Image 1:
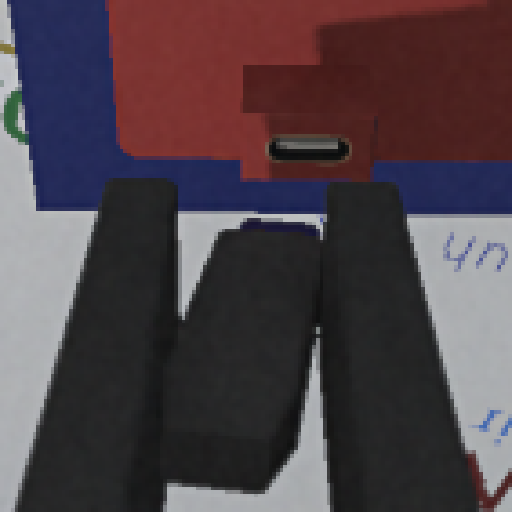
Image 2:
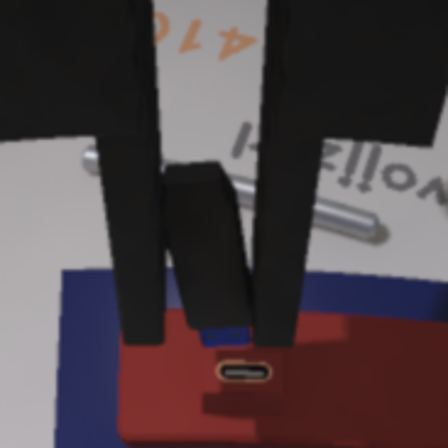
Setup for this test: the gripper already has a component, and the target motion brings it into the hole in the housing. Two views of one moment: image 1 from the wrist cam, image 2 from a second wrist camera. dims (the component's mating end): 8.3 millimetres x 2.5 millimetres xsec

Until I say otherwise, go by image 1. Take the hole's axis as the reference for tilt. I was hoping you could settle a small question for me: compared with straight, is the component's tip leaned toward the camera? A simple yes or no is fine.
No
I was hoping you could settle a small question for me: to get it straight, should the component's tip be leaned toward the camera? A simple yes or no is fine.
Yes
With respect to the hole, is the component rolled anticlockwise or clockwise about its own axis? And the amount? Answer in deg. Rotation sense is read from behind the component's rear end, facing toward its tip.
0 degrees
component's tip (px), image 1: [280, 230]
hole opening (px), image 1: [308, 149]
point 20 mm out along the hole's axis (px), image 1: [315, 267]
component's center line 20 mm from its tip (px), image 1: [252, 327]
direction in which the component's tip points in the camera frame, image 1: [0.15, -0.38, 0.91]
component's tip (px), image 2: [226, 341]
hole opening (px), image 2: [244, 371]
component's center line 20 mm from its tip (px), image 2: [210, 261]
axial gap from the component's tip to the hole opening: 13.9 mm
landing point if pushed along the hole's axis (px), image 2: [224, 373]
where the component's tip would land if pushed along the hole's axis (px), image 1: [278, 152]
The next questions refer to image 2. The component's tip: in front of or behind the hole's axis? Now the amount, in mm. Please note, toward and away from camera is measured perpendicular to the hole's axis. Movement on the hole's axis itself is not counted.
0.7 mm in front
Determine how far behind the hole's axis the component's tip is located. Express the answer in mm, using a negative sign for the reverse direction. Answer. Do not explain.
-0.7
